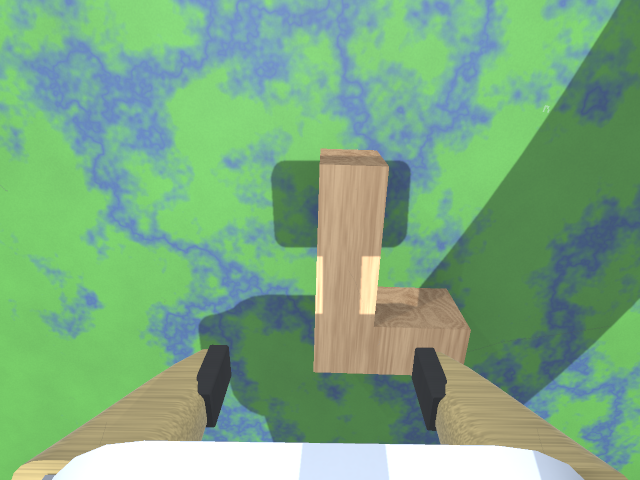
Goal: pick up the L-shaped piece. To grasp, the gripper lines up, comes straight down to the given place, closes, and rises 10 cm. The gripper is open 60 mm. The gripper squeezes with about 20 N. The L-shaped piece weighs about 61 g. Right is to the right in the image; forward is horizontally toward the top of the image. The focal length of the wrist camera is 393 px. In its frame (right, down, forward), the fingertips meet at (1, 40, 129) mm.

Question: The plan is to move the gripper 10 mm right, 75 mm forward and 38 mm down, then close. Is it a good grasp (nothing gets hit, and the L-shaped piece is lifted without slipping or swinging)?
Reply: No
